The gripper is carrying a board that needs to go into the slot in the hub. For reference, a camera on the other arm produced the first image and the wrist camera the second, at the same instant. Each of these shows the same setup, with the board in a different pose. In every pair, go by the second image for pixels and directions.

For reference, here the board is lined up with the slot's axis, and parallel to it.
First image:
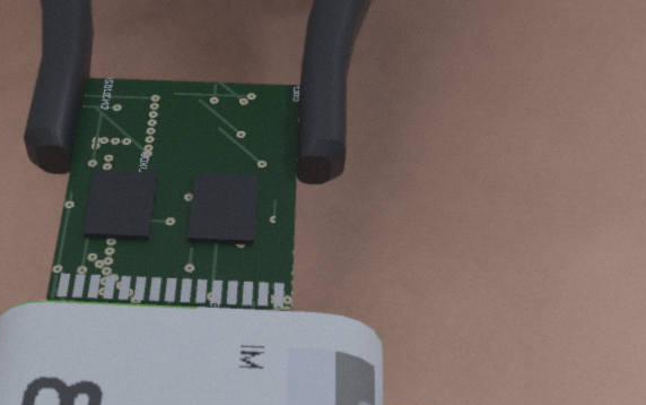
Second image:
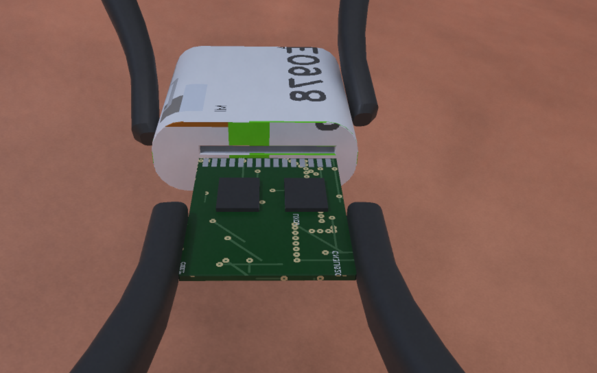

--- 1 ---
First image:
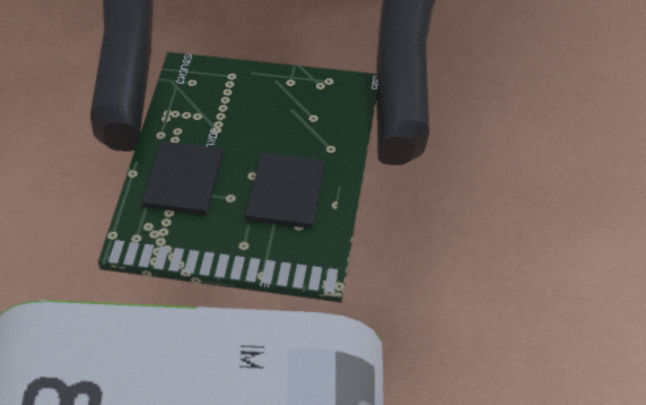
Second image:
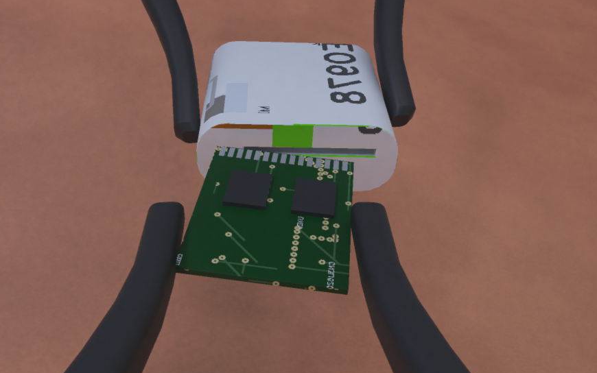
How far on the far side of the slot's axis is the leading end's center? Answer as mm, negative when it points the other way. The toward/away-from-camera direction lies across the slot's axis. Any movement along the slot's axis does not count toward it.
-4
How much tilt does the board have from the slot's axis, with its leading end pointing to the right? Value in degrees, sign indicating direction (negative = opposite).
8
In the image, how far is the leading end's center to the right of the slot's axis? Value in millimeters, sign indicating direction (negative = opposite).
-6
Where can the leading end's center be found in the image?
(285, 156)
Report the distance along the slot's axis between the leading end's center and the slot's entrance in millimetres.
7 mm

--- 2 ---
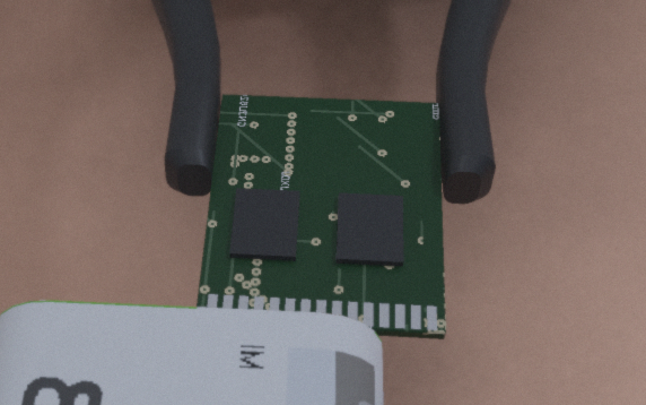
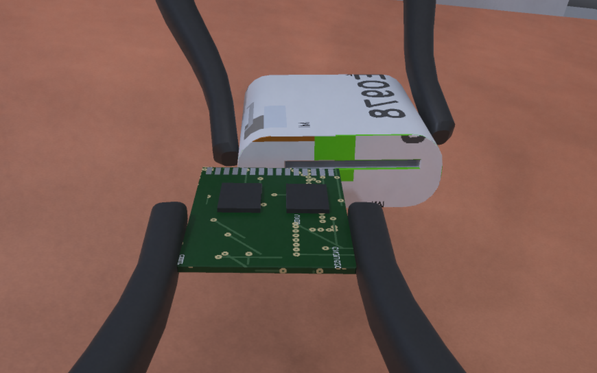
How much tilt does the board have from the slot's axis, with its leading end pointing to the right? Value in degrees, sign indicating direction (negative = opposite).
1
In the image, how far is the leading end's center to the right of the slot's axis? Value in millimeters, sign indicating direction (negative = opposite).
-19
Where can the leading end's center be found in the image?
(270, 170)
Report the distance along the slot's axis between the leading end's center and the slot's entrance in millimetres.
2 mm

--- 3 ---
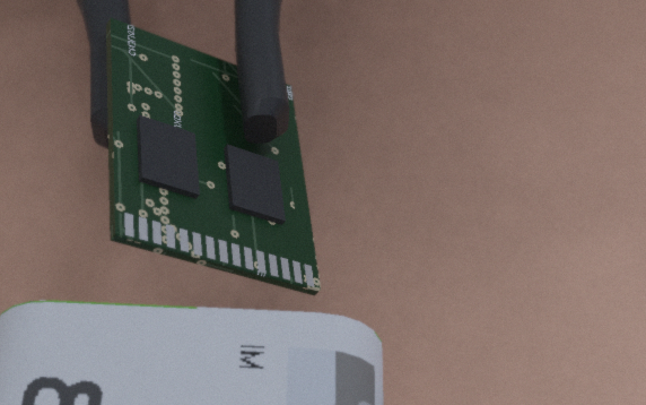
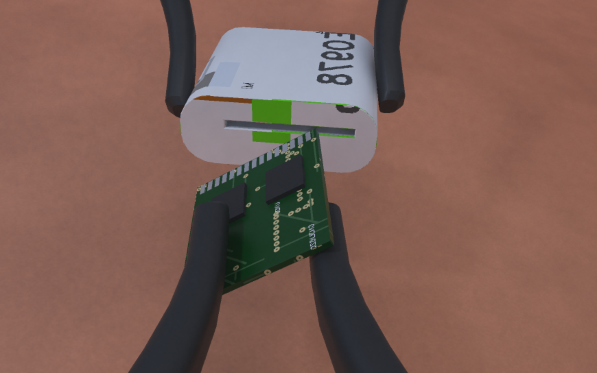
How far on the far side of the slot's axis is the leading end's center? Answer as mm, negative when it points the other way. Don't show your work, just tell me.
3
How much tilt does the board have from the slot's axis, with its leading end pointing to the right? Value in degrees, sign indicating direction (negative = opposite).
-8
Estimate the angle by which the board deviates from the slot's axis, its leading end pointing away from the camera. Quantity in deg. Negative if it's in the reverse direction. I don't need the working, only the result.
2
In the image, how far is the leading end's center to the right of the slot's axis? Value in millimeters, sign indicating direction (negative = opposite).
-6
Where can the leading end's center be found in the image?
(256, 160)
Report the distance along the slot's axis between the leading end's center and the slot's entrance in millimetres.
13 mm

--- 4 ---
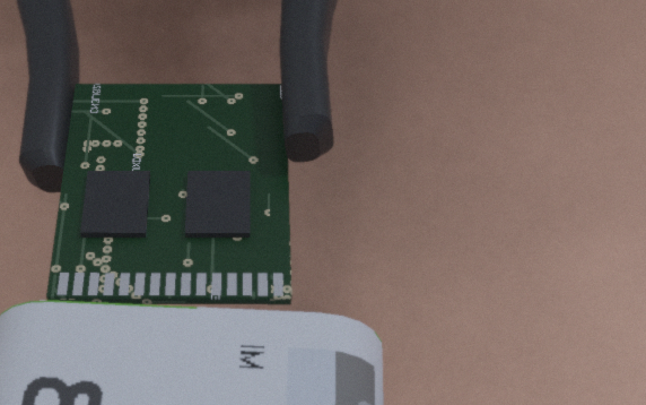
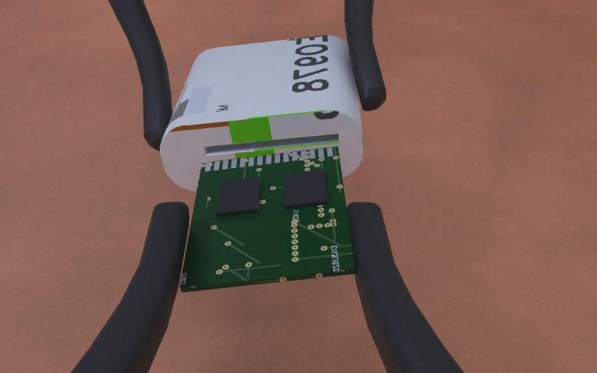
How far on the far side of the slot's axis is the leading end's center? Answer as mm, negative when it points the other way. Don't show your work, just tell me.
0
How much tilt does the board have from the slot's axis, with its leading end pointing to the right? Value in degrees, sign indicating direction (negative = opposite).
-3
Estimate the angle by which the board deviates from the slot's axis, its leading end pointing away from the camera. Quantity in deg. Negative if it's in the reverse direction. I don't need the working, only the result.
-1
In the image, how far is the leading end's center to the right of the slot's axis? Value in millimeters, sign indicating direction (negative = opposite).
0
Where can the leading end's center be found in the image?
(269, 156)
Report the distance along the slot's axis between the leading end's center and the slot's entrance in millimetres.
6 mm

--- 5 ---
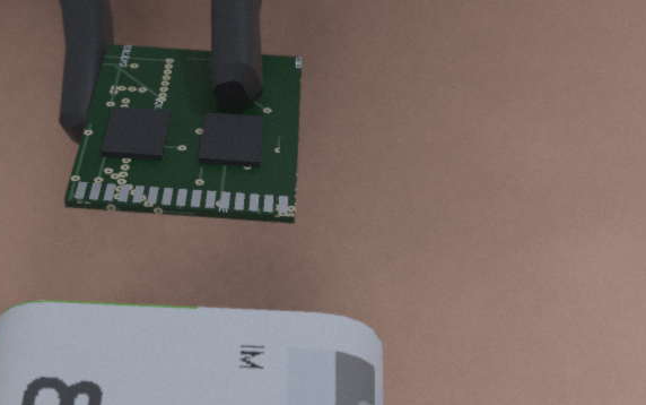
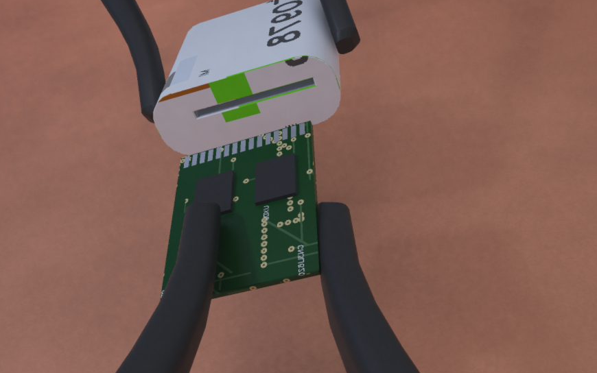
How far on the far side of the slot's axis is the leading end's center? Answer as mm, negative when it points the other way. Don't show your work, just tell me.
0
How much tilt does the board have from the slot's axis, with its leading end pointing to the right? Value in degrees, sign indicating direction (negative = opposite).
-5
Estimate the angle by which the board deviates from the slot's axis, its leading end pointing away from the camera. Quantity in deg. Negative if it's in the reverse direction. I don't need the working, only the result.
-10
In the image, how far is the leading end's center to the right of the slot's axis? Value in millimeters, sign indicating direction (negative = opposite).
0
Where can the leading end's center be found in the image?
(245, 141)
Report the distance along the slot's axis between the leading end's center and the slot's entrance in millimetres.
20 mm
